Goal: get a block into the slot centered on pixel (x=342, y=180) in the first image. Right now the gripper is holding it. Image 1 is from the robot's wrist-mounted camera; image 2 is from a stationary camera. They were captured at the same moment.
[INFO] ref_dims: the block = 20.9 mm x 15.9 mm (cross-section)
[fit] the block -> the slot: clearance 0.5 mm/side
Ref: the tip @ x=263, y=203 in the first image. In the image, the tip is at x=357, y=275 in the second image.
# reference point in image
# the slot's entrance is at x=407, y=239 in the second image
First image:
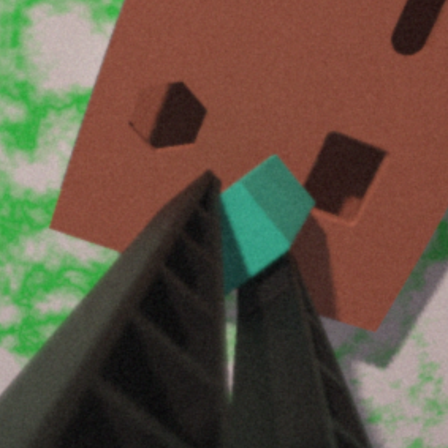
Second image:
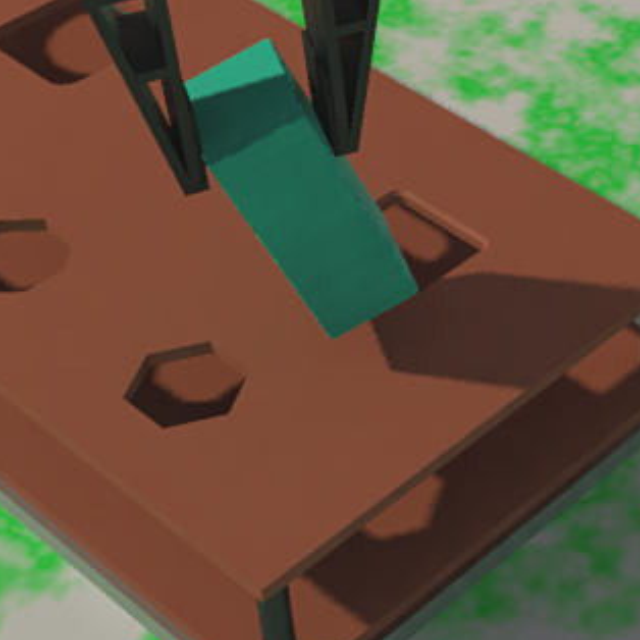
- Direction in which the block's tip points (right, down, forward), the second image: [0.31, 0.65, 0.70]
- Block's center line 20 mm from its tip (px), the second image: x=304, y=197

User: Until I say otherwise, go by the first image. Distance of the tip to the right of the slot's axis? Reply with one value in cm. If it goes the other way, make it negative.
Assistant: -2.09

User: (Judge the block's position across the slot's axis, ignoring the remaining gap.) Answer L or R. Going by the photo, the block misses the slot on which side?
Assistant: L

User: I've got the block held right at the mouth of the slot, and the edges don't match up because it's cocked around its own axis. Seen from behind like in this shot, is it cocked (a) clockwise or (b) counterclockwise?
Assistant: a

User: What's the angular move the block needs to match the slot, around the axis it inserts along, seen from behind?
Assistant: 27 degrees counterclockwise
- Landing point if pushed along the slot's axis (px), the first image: x=260, y=187
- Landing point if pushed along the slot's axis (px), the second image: x=362, y=319
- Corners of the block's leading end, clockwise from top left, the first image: x=211, y=204, x=275, y=152, x=316, y=203, x=251, y=253
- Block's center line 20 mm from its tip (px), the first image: x=246, y=221
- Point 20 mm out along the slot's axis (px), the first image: x=357, y=215

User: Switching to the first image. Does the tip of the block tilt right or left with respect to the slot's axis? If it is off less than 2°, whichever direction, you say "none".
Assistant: Right

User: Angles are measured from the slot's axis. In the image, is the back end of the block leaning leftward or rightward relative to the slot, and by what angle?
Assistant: Leftward, 10°

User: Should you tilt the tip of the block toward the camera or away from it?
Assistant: toward

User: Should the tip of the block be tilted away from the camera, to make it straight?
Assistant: No
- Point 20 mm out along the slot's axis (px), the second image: x=400, y=147

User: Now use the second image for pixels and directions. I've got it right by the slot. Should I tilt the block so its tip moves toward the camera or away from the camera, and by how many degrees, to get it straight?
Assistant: Tip toward the camera, 6°

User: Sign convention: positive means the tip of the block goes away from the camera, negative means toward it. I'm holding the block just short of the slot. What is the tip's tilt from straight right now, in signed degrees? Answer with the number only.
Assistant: 6

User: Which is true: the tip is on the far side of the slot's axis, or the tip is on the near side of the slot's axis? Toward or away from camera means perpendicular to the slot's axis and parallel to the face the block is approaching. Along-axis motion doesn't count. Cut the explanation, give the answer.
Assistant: Near side

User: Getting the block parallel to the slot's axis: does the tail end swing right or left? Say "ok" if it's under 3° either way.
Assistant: Right

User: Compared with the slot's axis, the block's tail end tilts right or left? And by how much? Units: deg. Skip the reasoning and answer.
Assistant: 20° left
